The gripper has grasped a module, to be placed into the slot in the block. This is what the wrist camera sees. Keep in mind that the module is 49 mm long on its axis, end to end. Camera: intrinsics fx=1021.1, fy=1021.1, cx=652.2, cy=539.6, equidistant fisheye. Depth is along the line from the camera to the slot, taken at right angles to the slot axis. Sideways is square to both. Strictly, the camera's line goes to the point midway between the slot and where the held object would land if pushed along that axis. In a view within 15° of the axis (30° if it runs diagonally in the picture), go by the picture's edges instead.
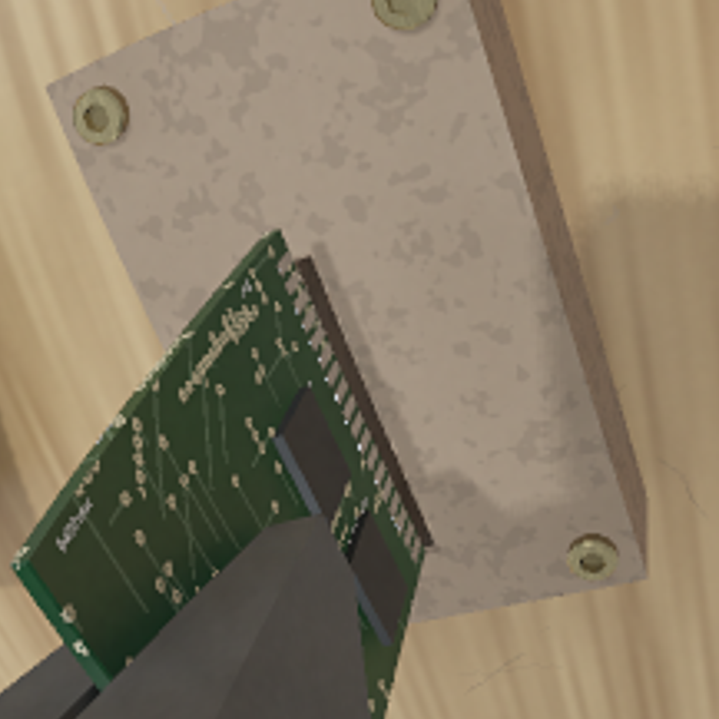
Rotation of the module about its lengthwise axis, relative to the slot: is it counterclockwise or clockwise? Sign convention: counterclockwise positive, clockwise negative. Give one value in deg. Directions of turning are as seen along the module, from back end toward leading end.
1
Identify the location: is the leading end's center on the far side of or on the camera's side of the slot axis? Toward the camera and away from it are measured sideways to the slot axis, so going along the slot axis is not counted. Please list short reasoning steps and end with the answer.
Leading end at [349, 403], slot at [367, 415]
Gap along the axis ≈ 10.0 mm
Pushed straight in, it lands at [371, 356]
Its miss has a component of 55.4 px towards the camera
Scale that way ≈ 7.72 px/mm
Offset = 55.4 / 7.72 = 7.2 mm
=> camera's side
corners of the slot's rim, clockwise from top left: [293, 263], [309, 258], [435, 548], [420, 551]
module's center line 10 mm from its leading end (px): [324, 458]
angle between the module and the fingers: 0 degrees
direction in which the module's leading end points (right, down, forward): [-0.01, -0.61, 0.79]
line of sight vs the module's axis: 33 degrees
